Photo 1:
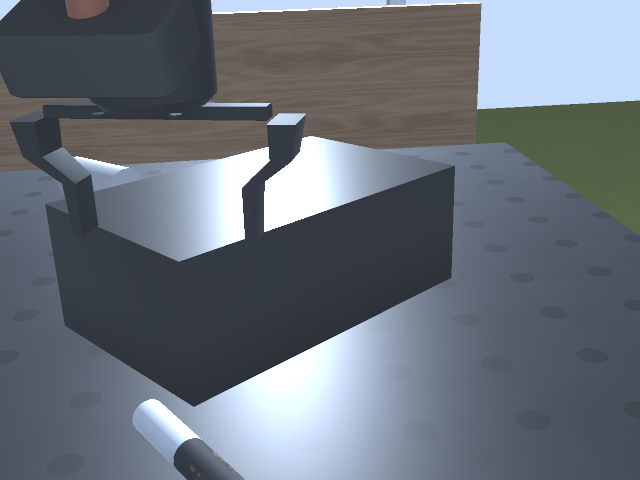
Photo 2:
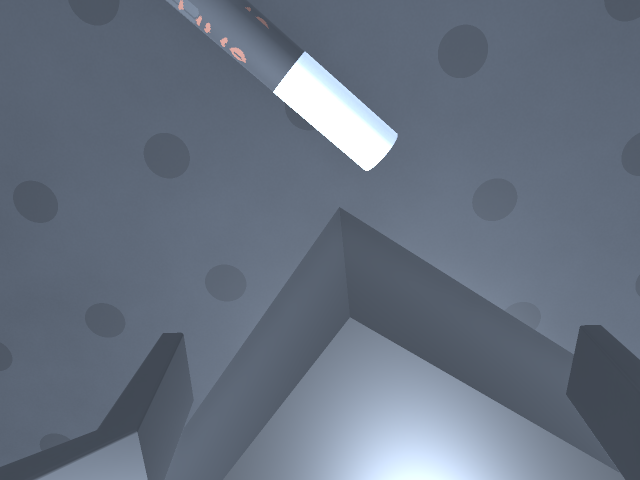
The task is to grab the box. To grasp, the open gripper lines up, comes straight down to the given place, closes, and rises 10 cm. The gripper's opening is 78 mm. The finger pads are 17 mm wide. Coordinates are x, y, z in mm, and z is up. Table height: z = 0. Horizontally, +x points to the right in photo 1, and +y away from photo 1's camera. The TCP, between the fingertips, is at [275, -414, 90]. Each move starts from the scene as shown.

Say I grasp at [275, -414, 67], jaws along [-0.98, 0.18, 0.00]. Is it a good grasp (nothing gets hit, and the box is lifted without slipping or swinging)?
No

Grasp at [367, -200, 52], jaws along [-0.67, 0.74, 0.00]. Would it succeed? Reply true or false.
false
